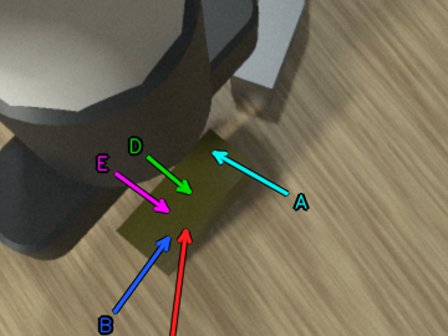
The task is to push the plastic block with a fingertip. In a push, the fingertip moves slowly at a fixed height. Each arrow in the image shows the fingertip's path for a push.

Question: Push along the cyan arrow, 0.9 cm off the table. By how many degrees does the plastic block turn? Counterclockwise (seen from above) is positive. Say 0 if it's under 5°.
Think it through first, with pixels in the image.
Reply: The push goes from (286, 193) to (214, 153).
In the image, it goes mostly left.
The center of mass is at (188, 204). Projected to the push's height, it's at (189, 208).
The push's line passes above the center of mass.
Pushing left, above the center of mass, turns it counterclockwise.
Answer: 45
